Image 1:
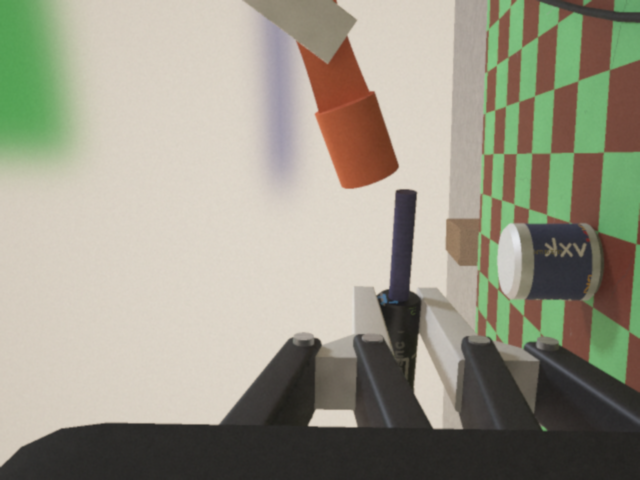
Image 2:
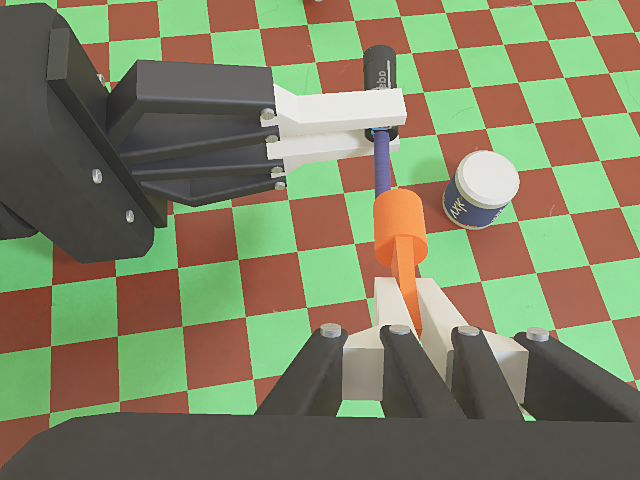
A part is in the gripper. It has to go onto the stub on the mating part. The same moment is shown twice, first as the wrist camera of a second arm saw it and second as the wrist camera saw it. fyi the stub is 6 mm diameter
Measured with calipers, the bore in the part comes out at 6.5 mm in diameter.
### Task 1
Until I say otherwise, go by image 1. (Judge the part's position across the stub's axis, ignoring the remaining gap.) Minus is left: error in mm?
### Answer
-10 mm
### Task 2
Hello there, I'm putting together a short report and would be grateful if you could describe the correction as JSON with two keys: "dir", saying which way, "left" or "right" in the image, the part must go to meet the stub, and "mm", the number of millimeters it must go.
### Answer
{"dir": "right", "mm": 10}
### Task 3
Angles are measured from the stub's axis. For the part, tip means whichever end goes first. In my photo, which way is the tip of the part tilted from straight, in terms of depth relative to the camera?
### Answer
Away from the camera
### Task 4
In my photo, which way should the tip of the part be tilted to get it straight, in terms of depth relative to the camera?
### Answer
Toward the camera
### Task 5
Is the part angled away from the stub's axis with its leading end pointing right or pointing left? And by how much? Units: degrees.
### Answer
Right, 21 deg
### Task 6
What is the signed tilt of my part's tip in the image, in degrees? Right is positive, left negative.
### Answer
21°
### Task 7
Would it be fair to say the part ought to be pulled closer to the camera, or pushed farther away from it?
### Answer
pulled
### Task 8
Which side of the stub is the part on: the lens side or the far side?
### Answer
the far side
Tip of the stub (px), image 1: [406, 191]
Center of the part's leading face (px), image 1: [370, 176]
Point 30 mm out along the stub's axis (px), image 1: [414, 78]
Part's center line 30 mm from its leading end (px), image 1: [333, 71]
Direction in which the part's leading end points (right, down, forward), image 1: [0.35, 0.88, 0.32]
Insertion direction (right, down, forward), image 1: [-0.02, 0.94, 0.34]
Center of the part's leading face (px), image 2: [397, 206]
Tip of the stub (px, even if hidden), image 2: [383, 209]
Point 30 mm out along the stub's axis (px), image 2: [385, 287]
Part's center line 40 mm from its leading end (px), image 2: [405, 298]
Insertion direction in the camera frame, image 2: [0.02, -0.93, 0.37]
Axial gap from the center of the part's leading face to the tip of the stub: 3 mm
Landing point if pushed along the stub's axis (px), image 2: [396, 198]
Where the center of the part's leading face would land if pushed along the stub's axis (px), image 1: [369, 187]
